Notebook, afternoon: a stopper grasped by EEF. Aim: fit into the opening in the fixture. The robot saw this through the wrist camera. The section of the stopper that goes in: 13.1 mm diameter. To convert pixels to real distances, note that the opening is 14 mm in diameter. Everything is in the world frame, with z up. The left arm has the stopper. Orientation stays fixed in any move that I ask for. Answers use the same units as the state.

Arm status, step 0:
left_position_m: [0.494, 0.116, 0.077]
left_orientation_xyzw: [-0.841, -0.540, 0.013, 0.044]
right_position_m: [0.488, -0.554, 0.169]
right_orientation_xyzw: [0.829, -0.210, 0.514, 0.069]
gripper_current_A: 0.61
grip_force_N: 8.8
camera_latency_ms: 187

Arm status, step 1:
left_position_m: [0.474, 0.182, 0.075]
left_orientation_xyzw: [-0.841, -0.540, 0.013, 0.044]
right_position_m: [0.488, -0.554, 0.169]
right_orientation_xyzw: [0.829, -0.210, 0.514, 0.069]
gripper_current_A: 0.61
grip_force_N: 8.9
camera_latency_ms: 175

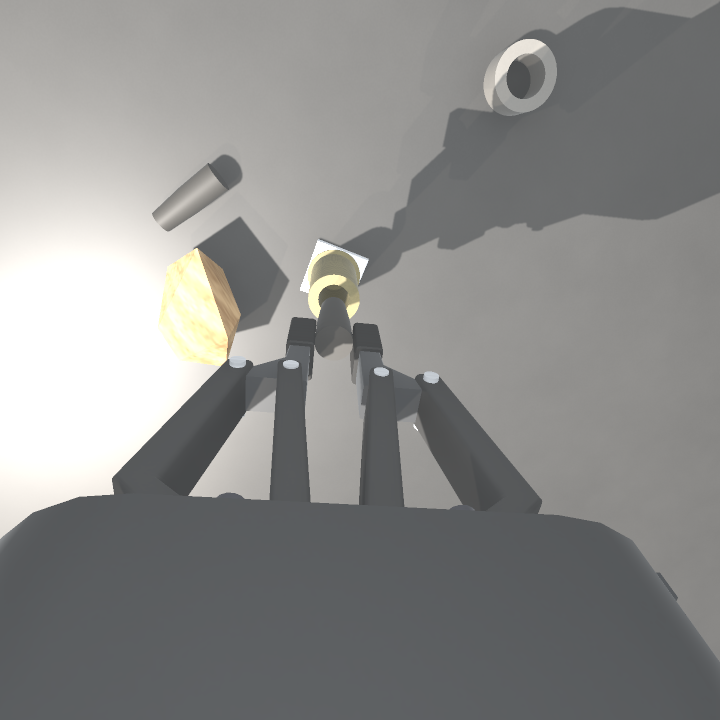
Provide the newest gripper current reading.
0.61 A
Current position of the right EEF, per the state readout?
[0.488, -0.554, 0.169]
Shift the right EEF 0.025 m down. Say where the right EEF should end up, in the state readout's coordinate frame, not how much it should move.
[0.488, -0.554, 0.144]
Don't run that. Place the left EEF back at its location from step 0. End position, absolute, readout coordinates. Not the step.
[0.494, 0.116, 0.077]
